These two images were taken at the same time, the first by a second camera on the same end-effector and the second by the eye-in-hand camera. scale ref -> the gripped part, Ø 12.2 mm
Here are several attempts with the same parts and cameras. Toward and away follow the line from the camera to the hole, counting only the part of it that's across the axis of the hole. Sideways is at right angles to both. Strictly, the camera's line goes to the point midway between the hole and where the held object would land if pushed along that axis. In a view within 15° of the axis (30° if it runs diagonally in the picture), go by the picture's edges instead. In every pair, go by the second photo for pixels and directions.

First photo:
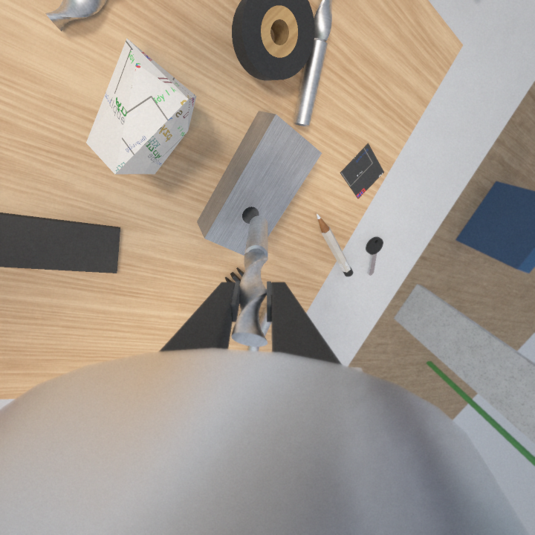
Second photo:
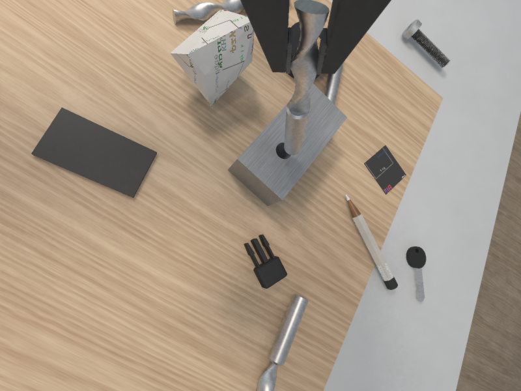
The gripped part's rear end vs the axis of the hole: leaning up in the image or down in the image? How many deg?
up, 5.5°
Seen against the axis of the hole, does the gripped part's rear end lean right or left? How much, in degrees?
left, 21.1°
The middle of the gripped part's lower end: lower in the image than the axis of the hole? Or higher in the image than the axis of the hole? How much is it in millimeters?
lower, 1.6 mm

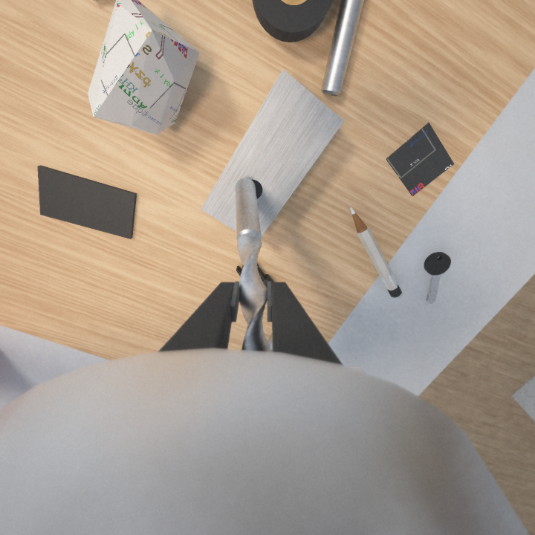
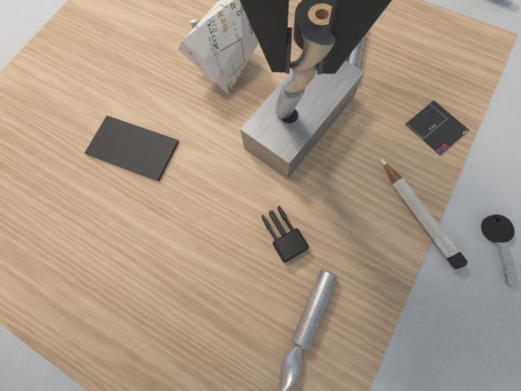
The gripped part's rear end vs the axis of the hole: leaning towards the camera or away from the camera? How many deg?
towards, 20.3°
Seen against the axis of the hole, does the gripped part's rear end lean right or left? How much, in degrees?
right, 5.6°
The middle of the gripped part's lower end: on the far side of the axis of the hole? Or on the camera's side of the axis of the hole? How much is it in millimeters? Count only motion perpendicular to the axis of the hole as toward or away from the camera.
far side, 2.6 mm

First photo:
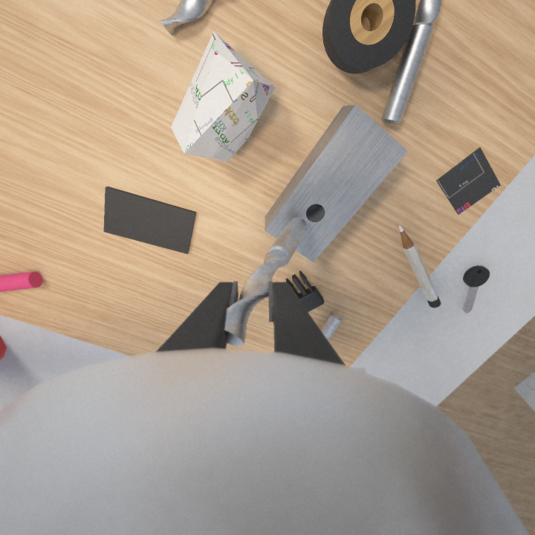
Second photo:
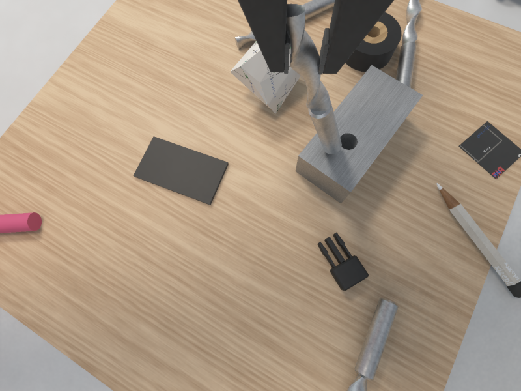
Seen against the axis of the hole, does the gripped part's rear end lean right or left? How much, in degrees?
left, 16.2°
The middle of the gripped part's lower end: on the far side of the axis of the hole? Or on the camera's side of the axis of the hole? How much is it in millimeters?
camera's side, 10.6 mm

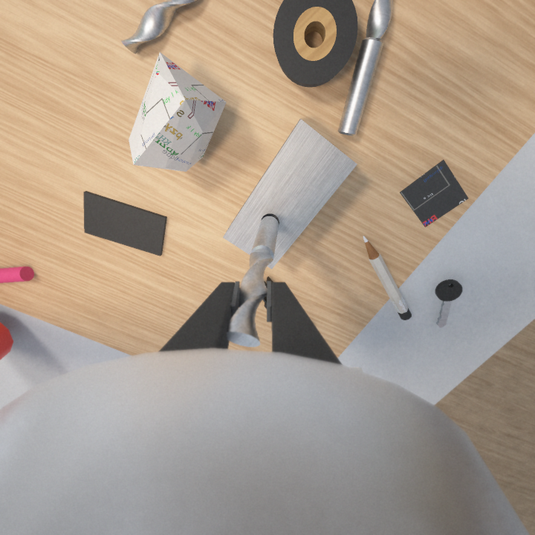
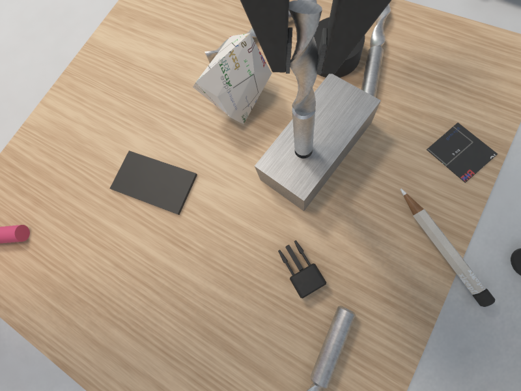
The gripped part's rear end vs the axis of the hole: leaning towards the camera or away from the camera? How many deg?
0.0°
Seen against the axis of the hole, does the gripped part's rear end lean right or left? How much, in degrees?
right, 0.1°
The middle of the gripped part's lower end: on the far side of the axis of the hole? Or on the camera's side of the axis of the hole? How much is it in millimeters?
0.0 mm

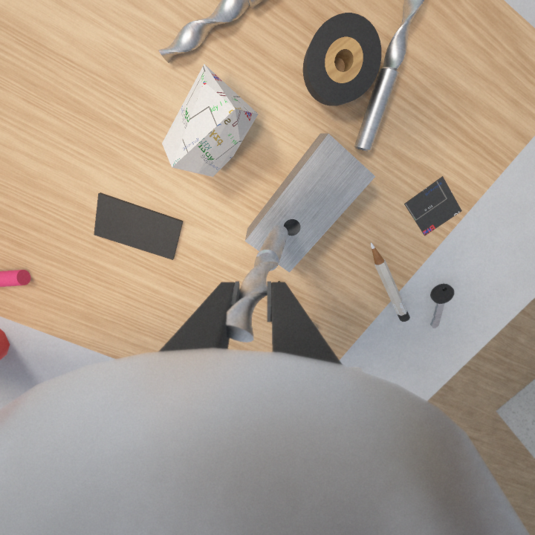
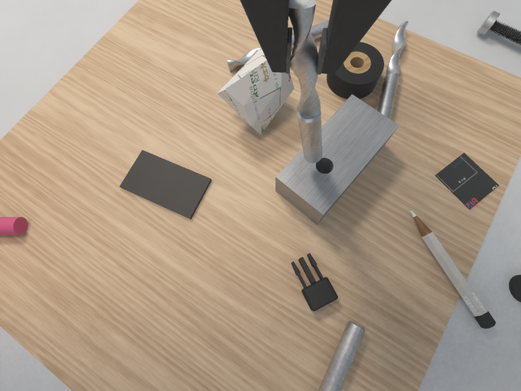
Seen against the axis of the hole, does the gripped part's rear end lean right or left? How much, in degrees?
left, 9.7°
